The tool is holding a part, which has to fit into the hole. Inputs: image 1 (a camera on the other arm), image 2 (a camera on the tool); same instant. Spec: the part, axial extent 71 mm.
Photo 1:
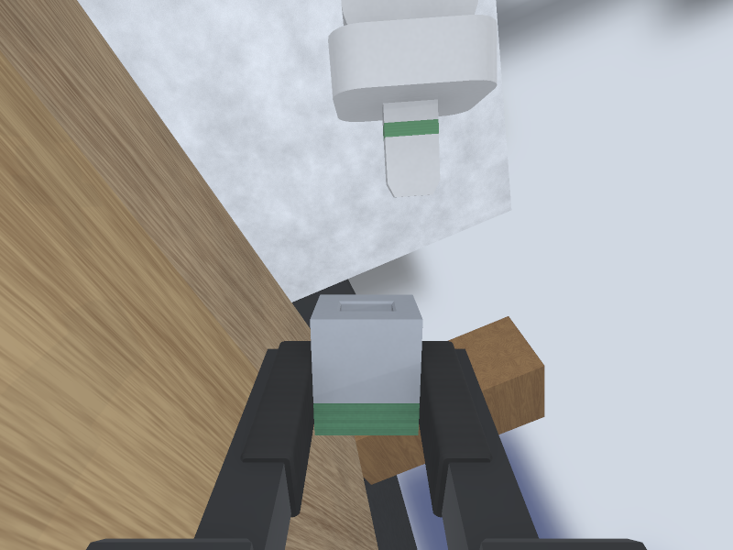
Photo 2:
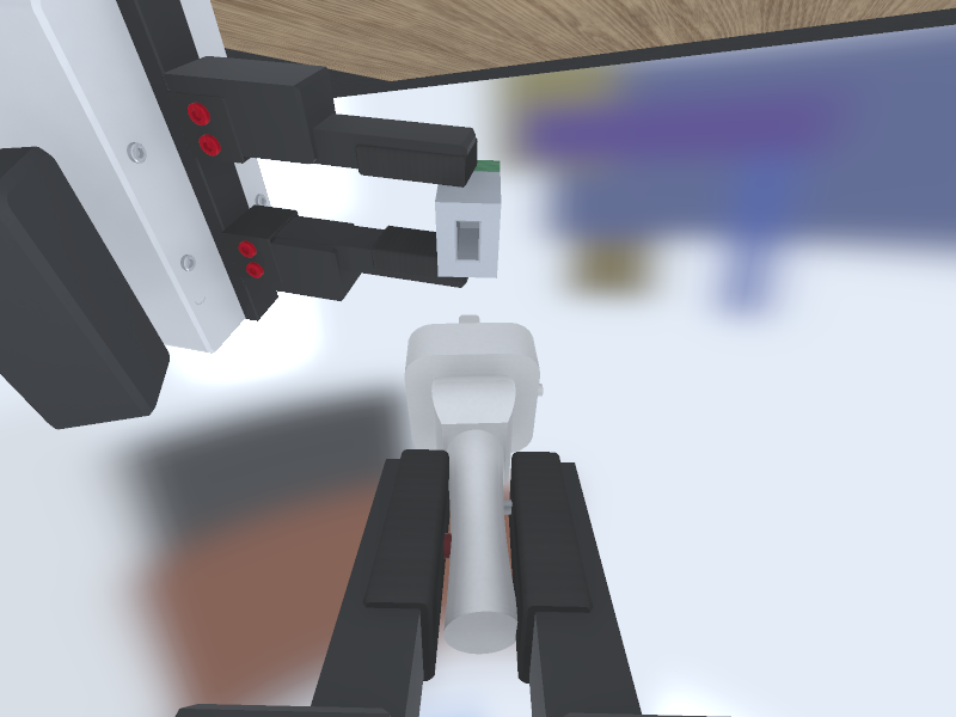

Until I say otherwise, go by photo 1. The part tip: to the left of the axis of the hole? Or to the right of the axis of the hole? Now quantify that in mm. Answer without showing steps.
Right, 9.7 mm
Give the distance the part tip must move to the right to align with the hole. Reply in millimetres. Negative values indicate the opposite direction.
-9.7
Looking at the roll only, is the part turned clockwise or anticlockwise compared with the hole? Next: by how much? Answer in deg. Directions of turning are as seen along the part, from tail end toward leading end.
Anticlockwise, 1 degree
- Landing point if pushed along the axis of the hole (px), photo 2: (471, 272)
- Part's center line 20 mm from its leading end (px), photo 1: (408, 94)
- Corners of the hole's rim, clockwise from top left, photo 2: (456, 222), (479, 222), (478, 261), (457, 260)
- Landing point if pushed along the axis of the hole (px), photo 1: (409, 304)
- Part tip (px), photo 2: (469, 327)
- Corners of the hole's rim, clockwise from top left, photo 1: (341, 301), (391, 301), (393, 310), (339, 310)
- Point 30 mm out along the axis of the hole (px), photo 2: (463, 312)
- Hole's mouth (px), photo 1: (366, 305)
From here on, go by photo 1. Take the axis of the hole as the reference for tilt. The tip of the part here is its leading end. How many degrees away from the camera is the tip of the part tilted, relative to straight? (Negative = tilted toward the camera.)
-3°
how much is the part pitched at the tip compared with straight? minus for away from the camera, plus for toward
+3°
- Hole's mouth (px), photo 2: (467, 242)
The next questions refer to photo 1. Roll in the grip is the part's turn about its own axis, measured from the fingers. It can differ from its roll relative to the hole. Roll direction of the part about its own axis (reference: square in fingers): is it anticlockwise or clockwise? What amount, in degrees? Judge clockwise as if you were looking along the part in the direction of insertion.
0 degrees
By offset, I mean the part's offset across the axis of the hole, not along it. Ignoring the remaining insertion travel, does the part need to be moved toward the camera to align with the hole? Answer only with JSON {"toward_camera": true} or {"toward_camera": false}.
{"toward_camera": true}
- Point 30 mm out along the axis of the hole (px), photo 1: (366, 166)
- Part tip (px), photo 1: (412, 196)
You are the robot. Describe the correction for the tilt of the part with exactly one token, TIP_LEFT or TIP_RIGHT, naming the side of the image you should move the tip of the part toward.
TIP_LEFT
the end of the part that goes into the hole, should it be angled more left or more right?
left
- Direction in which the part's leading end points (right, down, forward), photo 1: [0.07, 0.98, 0.19]
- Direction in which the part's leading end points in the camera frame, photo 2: [-0.04, -0.65, 0.76]
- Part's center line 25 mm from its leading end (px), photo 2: (472, 399)
